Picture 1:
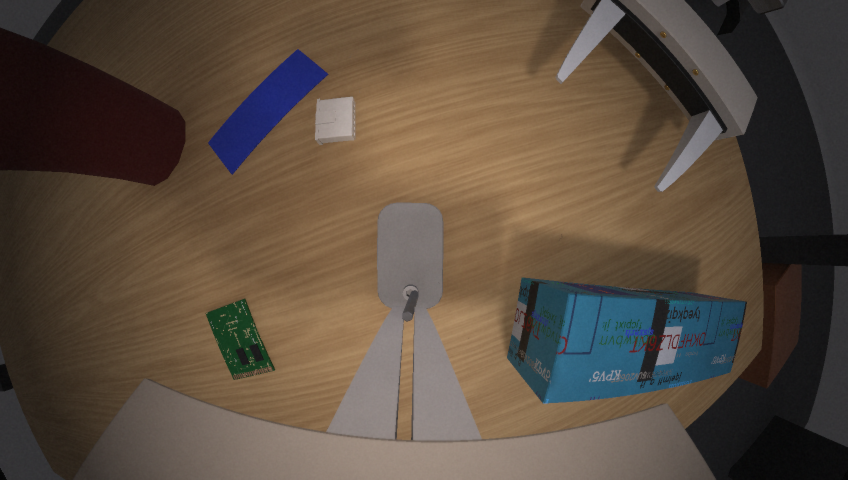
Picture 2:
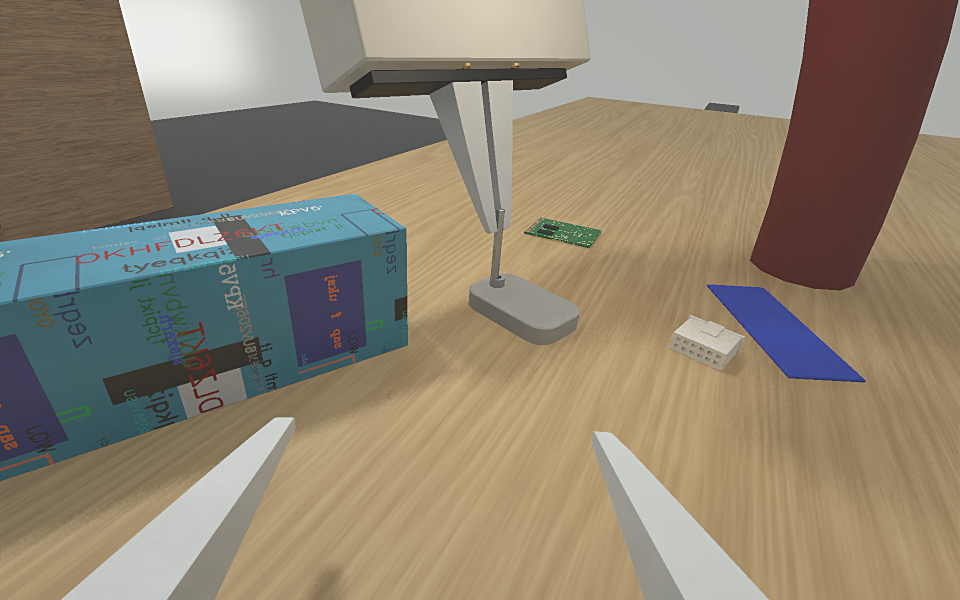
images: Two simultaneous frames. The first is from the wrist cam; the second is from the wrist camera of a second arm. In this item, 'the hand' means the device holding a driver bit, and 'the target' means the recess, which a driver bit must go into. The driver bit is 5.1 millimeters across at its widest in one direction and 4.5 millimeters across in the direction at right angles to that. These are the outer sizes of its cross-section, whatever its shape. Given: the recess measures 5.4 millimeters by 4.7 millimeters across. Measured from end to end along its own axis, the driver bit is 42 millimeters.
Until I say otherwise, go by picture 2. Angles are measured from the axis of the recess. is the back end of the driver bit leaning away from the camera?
yes

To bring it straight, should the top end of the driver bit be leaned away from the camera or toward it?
Lean it 6 degrees toward the camera.

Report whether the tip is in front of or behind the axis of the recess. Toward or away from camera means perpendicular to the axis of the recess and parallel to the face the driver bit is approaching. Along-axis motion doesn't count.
In front

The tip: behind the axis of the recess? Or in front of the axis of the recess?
In front

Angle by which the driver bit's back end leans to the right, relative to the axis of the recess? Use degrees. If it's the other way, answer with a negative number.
0
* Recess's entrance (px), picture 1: (410, 293)
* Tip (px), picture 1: (414, 294)
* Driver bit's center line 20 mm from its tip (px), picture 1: (411, 303)
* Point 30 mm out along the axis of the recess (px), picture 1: (409, 304)
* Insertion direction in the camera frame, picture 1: [-0.03, 0.03, 1.00]
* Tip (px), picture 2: (494, 277)
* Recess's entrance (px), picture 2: (497, 276)
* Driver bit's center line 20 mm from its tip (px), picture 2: (497, 245)
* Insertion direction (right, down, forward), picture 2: [-0.05, 0.87, 0.50]
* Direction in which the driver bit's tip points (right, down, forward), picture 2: [-0.06, 0.91, 0.40]
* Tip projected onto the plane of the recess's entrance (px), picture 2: (494, 277)
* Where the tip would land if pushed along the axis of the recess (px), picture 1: (414, 293)
